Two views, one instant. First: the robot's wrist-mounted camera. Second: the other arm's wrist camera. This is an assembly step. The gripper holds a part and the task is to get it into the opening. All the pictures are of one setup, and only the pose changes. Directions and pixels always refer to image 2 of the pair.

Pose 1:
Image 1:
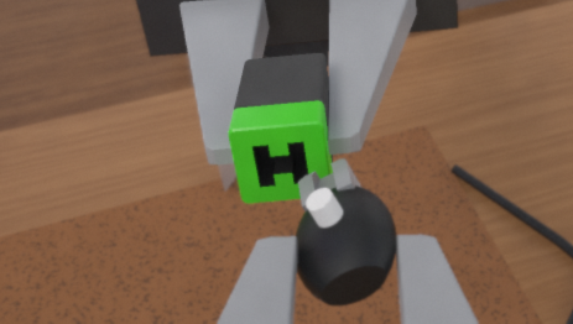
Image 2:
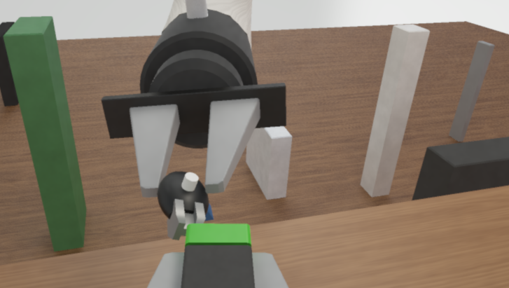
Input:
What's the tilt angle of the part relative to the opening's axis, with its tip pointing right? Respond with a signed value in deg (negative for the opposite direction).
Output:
8
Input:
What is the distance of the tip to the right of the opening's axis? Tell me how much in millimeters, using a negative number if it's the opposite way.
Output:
-10.7
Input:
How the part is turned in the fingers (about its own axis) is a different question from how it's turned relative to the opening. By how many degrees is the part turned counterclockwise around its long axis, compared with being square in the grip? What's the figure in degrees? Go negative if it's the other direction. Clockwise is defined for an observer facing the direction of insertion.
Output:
24
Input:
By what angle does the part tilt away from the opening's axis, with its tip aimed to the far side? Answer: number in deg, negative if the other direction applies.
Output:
0
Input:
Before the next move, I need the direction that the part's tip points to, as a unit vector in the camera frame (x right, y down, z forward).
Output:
[0.16, 0.53, -0.83]

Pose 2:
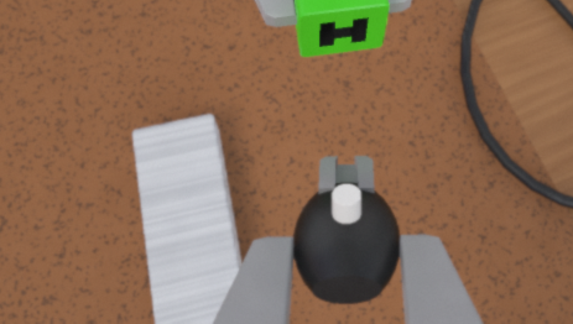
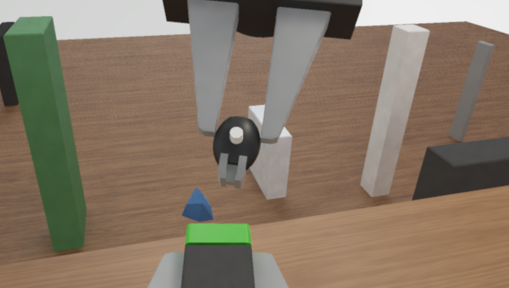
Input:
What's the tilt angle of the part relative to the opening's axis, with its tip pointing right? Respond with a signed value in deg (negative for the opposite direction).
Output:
-10
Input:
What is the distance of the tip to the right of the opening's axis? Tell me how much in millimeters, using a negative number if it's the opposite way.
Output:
4.6
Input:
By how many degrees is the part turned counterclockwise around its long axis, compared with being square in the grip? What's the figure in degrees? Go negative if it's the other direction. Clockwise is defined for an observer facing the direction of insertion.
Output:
0
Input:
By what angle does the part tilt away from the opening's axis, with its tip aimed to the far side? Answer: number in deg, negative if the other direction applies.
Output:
28
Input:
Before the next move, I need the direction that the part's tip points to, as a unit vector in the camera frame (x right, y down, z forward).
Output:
[-0.16, 0.86, -0.49]

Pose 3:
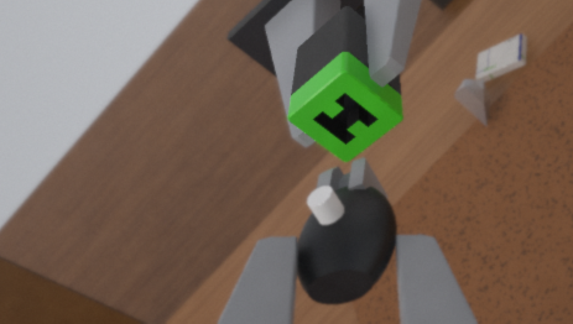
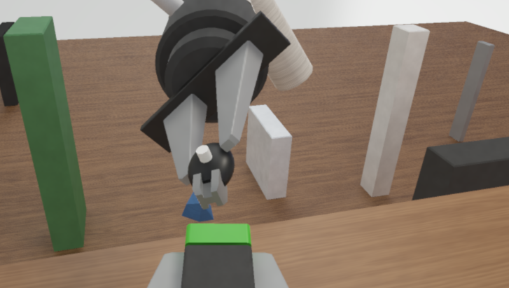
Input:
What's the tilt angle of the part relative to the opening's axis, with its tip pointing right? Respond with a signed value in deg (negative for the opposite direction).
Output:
0
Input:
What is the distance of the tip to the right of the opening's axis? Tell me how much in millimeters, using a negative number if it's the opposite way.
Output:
-3.3
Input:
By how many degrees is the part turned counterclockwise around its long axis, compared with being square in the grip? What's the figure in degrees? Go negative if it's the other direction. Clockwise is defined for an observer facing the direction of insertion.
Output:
27
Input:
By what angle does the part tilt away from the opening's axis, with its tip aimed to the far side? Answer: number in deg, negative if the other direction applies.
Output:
6
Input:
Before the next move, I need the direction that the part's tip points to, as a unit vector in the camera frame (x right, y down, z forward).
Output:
[0.00, 0.61, -0.79]

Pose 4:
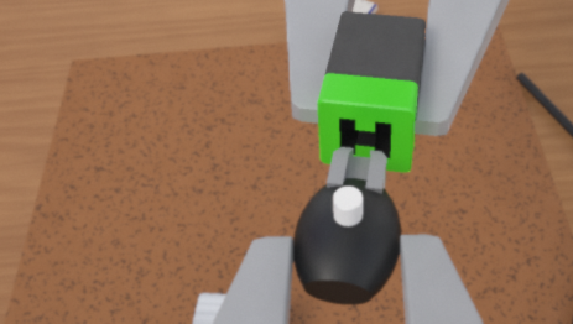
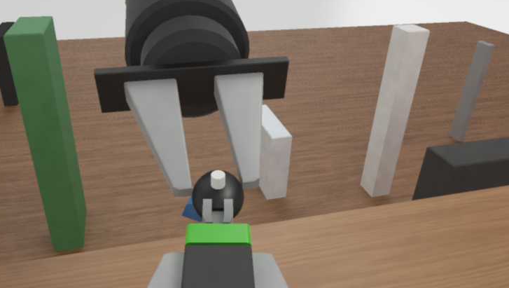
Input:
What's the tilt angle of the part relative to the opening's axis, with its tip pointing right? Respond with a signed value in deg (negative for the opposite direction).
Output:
0
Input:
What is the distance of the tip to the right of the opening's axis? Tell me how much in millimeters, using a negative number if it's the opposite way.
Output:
-0.2
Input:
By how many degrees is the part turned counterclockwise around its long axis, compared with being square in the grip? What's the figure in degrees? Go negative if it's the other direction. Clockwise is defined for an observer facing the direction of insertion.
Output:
1
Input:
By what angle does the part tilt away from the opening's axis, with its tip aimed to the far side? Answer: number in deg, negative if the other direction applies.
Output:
0
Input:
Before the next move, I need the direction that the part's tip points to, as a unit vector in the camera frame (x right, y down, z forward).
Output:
[0.01, 0.53, -0.85]

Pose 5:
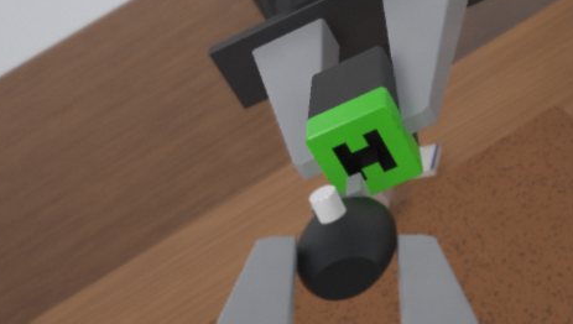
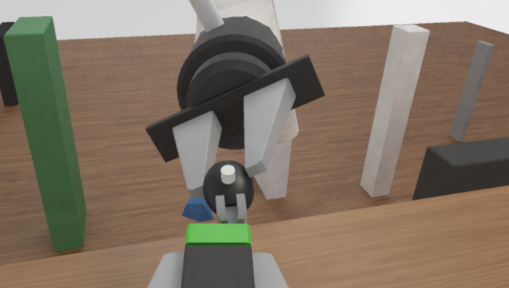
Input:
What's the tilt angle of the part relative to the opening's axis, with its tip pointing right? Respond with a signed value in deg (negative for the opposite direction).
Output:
4
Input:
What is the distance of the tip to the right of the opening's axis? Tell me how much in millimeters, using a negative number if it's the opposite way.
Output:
5.1
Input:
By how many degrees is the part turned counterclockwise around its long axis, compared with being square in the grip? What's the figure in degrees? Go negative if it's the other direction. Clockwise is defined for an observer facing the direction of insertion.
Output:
24
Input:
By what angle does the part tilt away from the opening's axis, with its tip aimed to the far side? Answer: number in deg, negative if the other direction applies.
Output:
9
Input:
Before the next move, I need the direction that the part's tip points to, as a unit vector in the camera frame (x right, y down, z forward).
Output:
[0.08, 0.65, -0.75]
